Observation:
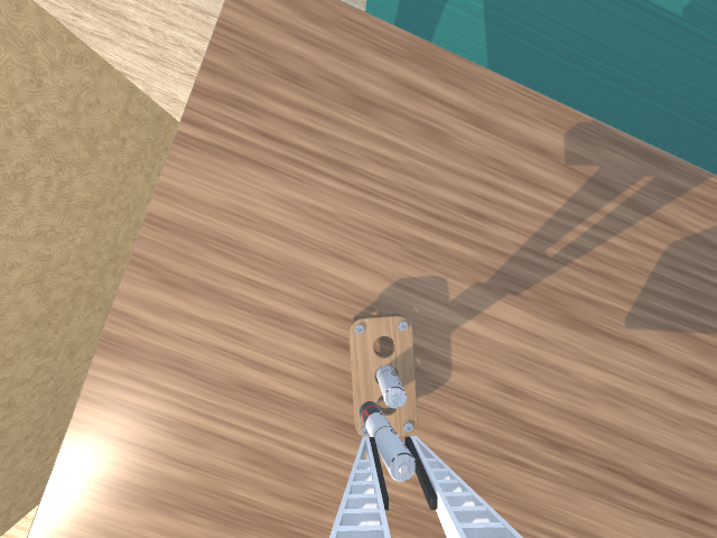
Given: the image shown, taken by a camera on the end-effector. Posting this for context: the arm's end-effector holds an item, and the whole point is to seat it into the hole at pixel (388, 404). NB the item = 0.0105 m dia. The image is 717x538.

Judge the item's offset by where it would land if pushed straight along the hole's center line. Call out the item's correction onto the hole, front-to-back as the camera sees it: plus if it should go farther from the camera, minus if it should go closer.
+5.0 mm
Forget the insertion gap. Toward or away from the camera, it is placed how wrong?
Too much toward the camera
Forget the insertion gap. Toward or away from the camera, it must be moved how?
Away from the camera
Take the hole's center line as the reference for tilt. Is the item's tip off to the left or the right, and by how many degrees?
The left, 11°
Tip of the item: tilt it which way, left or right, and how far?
11° to the right
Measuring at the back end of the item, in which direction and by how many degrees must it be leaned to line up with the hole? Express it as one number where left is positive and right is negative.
+11°
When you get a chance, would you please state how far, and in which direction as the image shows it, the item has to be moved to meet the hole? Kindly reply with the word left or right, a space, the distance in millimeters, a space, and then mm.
right 10.7 mm
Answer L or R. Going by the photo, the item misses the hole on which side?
L
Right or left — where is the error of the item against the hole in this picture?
Left
